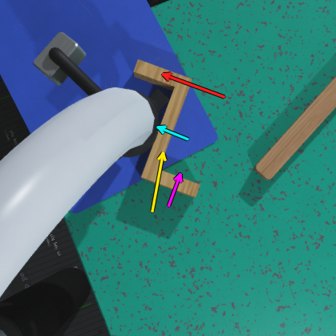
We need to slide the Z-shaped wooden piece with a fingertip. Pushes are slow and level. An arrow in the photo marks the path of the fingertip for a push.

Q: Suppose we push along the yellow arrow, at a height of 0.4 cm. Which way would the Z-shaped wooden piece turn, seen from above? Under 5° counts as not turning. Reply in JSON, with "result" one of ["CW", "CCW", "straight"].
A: {"result": "straight"}
